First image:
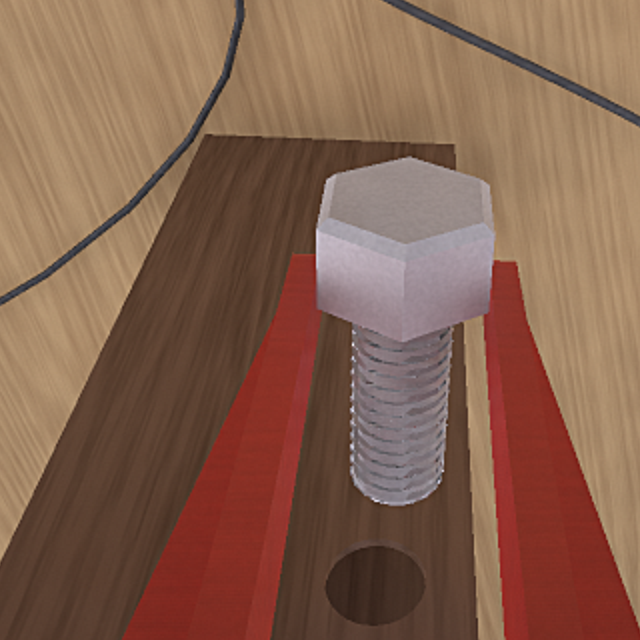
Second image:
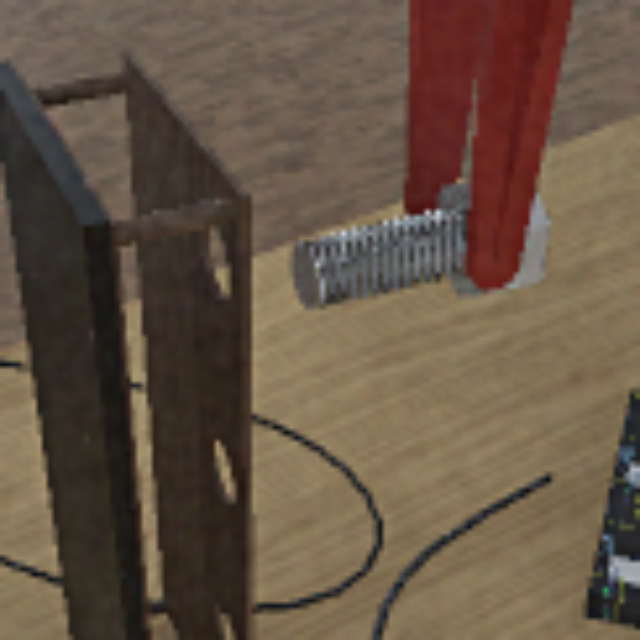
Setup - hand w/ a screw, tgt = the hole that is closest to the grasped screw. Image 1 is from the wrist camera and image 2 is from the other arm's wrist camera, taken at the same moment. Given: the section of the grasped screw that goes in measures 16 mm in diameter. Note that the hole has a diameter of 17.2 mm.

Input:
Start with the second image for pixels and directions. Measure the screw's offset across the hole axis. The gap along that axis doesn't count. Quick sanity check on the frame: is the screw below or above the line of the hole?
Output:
Below
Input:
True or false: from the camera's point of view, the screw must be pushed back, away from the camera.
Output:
False
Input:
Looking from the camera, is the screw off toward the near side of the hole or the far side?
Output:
Far side
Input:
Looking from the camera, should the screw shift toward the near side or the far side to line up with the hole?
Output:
Near side
